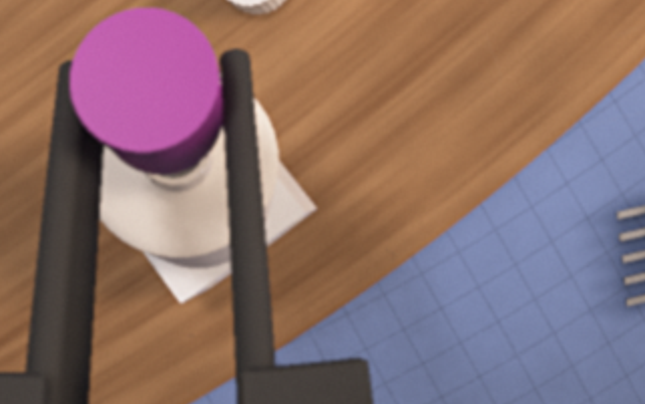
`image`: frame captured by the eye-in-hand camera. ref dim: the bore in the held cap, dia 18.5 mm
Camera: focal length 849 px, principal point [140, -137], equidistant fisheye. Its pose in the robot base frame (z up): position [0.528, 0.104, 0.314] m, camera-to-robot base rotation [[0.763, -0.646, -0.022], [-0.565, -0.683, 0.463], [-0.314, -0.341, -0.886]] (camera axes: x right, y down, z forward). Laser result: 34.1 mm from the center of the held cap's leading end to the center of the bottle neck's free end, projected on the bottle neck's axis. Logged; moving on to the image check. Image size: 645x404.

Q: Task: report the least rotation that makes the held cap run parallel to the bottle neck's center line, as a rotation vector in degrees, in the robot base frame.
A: [-1, 1, 0]
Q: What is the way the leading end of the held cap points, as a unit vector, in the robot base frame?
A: [-0.23, 0.02, -0.97]
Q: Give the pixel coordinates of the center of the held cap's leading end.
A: [162, 114]
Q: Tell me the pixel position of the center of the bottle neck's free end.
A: [173, 147]
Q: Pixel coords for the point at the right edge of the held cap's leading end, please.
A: [224, 112]
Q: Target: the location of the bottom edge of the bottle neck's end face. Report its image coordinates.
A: [173, 185]
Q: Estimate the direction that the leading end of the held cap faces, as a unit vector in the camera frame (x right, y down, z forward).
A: [0.12, 0.47, 0.87]
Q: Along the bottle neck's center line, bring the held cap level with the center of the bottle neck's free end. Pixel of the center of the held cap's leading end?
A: [177, 147]
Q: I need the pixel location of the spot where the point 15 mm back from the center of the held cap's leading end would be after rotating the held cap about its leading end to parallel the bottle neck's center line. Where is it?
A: [153, 95]
